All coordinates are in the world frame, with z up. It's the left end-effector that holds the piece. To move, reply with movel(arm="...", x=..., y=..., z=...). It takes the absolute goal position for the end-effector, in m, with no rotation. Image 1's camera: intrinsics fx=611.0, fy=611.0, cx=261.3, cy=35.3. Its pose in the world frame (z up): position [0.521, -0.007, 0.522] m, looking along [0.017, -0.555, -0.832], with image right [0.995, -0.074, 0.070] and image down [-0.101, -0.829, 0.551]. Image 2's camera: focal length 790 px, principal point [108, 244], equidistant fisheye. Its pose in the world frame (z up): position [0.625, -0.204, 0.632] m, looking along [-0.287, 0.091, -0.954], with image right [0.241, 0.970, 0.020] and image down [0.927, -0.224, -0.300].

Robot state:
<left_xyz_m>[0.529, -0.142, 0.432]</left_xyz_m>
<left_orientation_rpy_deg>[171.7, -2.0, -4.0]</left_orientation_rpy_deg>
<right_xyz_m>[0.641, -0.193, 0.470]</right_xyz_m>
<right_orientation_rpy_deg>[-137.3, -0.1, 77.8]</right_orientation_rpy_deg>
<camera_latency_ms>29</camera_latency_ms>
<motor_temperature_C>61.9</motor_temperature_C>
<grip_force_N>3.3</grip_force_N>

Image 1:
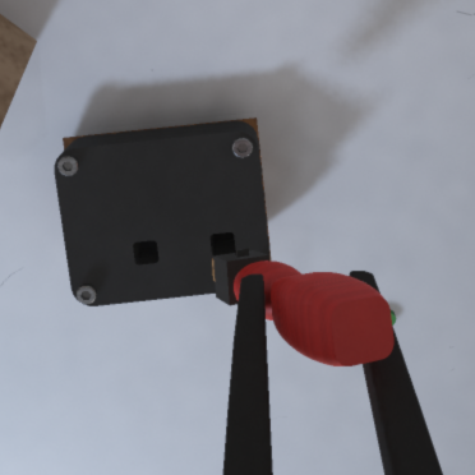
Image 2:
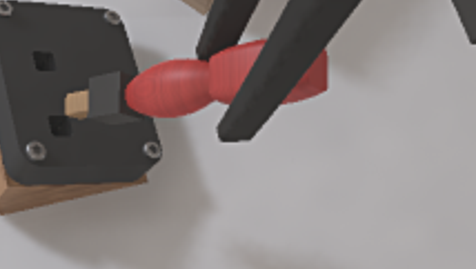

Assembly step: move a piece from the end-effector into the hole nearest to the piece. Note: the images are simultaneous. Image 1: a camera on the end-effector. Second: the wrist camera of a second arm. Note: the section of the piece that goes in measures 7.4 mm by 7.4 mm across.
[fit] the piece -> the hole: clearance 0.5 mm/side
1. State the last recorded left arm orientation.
[171.7, -2.0, -4.0]

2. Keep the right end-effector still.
movel(arm="right", x=0.641, y=-0.193, z=0.470)

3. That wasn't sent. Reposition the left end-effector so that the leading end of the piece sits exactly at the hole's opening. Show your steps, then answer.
Now at [0.529, -0.142, 0.432]
Move by [0.000, -0.005, -0.013]
x: 0.529 + 0.000 = 0.529
y: -0.142 - 0.005 = -0.147
z: 0.432 - 0.013 = 0.419
=> movel(arm="left", x=0.529, y=-0.147, z=0.419)
